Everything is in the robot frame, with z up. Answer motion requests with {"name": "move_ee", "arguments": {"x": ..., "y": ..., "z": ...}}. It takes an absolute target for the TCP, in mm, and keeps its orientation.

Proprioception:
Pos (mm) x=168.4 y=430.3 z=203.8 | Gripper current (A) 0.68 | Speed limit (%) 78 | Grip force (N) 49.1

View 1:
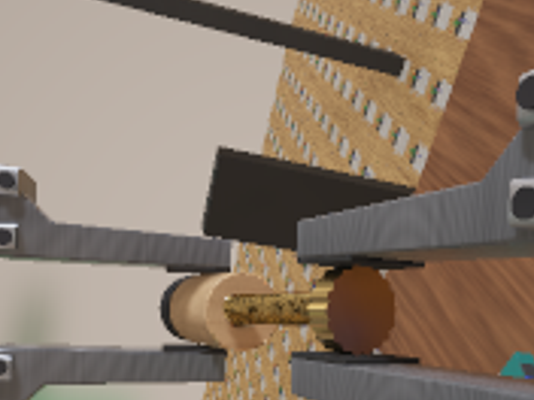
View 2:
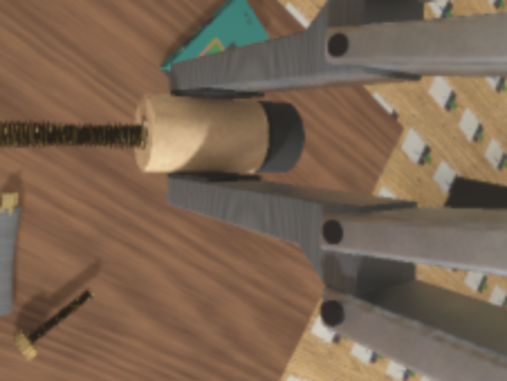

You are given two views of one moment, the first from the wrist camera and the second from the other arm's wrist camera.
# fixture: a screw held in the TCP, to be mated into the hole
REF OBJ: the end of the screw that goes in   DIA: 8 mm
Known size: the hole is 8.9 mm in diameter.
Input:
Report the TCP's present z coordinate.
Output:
203.8
